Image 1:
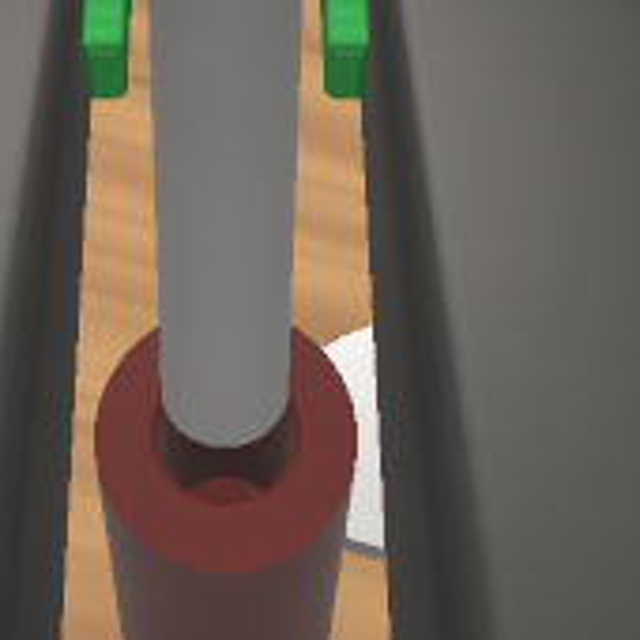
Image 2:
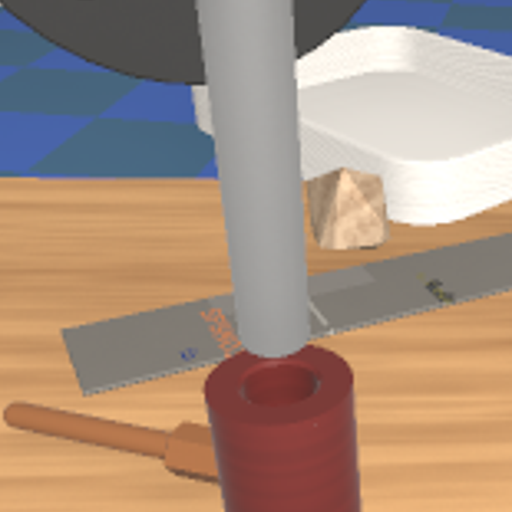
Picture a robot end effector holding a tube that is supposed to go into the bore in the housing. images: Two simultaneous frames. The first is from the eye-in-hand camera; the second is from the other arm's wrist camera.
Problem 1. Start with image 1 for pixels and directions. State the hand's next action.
Swing the tube's tail end 11° closer to the camera, pivoting on its leading end. Then slide it straight in.
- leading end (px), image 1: (224,389)
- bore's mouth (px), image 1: (225,432)
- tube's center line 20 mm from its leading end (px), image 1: (225,213)
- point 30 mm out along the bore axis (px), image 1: (226,251)
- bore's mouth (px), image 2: (279,381)
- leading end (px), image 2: (274,333)
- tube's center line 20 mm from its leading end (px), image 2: (264,216)
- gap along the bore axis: 8.2 mm
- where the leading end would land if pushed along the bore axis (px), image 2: (280,381)
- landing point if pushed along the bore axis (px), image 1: (224,432)
